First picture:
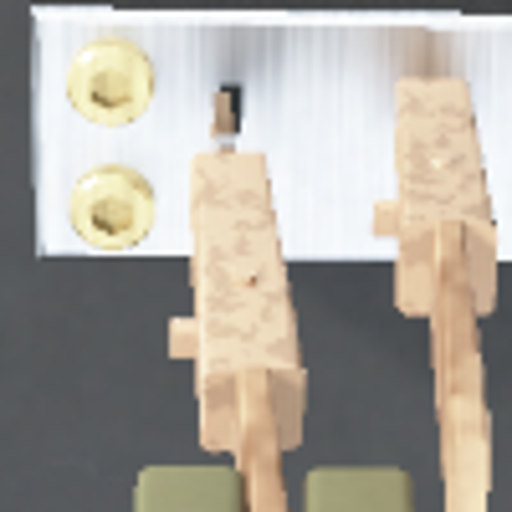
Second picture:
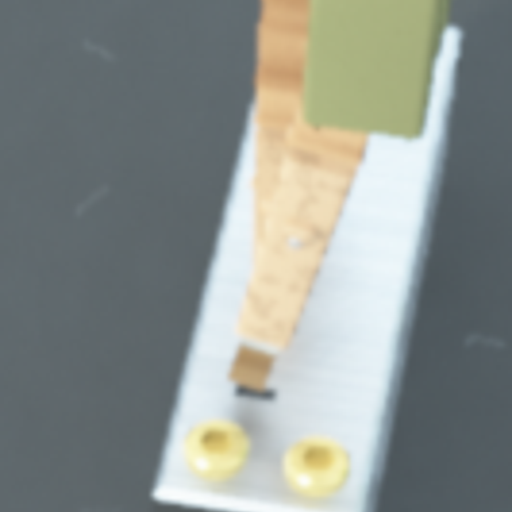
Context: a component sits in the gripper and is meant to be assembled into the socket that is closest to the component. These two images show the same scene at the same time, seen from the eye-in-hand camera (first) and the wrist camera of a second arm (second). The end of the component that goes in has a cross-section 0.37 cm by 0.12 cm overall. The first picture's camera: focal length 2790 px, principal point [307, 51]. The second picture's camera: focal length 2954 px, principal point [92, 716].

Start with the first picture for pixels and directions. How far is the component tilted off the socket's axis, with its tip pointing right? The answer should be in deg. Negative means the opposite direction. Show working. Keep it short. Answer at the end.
Tip at [219, 112]
30 mm back along its center line: [253, 415]
If it were straight, that would be at [206, 341]
The difference has a component of 51.1 px right
At about 17.24 px/mm, that's 51.1 / 17.24 = 3.0 mm
Its tail end leans asin(3.0 / 30) = 6° that way, so its tip points left
Answer: -6
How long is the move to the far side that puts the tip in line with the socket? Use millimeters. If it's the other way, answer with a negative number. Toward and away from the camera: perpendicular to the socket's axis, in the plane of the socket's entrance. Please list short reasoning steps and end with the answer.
The first picture: tip at [219, 112], socket at [231, 110]
The second picture: tip at [246, 381], socket at [255, 392]
Let g be the gap along the axis, d the offset away from the first picture's camera, and s the offset to the right in the first picture
s ≈ -0.7 mm
In the first picture it looks 0.2 mm out along the axis: 0.44 g + 0.9 d = 0.2
In the second picture it looks 1.0 mm out along the axis: 0.64 g - 0.13 d + 0.75 s = 1.0
Solving: g = 2.2 mm, d = -0.9 mm
Answer: 0.9
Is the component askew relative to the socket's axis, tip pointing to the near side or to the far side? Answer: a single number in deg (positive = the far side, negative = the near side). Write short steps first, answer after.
Tip at [219, 112]
30 mm back along its center line: [253, 415]
If it were straight, that would be at [206, 341]
The difference has a component of 77.8 px to the far side
At about 14.81 px/mm, that's 77.8 / 14.81 = 5.3 mm
Its tail end leans asin(5.3 / 30) = 10° that way, so its tip points to the near side
Answer: -10
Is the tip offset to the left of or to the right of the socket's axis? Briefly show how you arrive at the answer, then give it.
Tip at [219, 112], socket at [231, 110]
Gap along the axis ≈ 2.2 mm
Pushed straight in, it lands at [220, 98]
Its miss has a component of 11.0 px left
Scale that way ≈ 14.69 px/mm
Offset = 11.0 / 14.69 = 0.7 mm
Answer: left
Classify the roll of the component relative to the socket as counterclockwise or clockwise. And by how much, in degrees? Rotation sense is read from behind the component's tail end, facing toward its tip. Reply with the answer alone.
clockwise, 1 degree
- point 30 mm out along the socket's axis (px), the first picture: [219, 334]
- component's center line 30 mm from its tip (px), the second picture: [327, 144]
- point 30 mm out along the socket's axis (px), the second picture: [270, 166]
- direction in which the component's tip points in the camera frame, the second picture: [-0.19, 0.59, 0.79]
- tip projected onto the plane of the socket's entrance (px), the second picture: [245, 396]
